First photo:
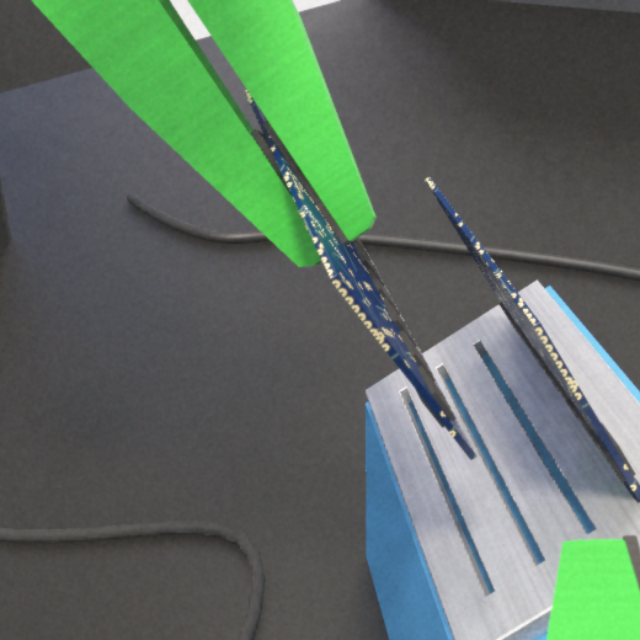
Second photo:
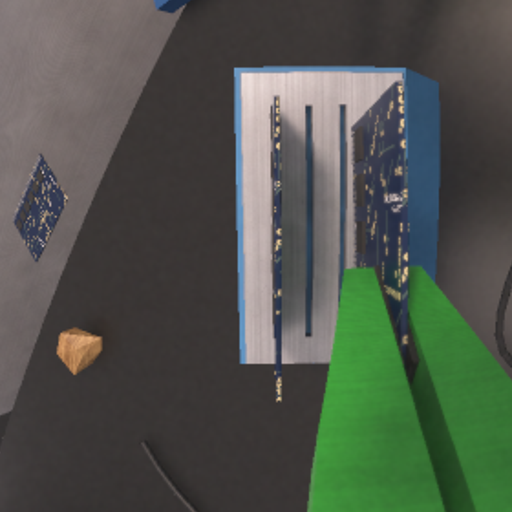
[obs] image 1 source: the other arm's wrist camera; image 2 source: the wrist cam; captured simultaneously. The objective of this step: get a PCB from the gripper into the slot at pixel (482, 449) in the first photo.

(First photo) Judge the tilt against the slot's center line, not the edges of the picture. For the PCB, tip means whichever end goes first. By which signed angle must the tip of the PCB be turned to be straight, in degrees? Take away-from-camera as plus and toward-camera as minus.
-9.2°
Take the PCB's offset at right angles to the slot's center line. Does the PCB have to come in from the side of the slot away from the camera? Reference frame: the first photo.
Yes
